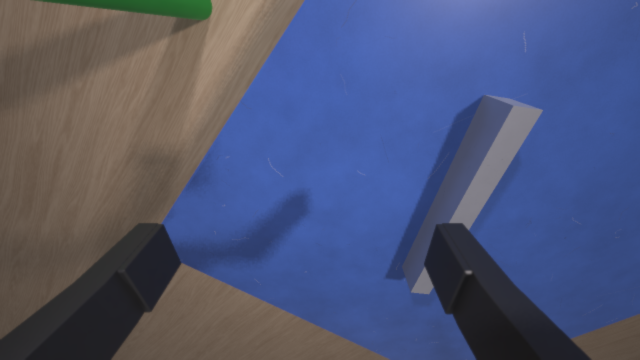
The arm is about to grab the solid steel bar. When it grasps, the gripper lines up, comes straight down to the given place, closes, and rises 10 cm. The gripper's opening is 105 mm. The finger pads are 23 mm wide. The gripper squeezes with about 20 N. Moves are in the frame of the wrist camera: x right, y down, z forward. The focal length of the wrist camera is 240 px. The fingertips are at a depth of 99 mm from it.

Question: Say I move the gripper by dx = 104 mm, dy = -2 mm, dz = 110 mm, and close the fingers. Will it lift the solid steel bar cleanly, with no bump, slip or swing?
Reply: Yes

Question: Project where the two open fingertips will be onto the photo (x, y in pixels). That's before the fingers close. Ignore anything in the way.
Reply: (369, 207) and (490, 207)

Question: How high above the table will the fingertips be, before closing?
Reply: 9 mm
